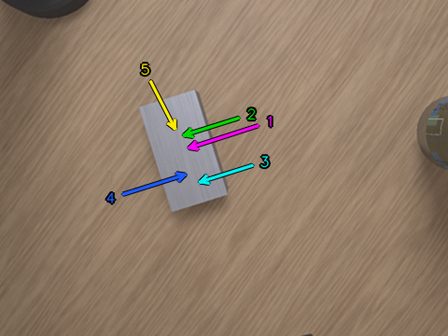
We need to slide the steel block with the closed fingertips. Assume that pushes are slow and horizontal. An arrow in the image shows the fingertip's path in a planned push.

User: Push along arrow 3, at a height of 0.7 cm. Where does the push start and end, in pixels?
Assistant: From (252, 165) to (200, 181)

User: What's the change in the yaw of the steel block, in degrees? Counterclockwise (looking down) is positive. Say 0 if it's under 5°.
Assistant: -33
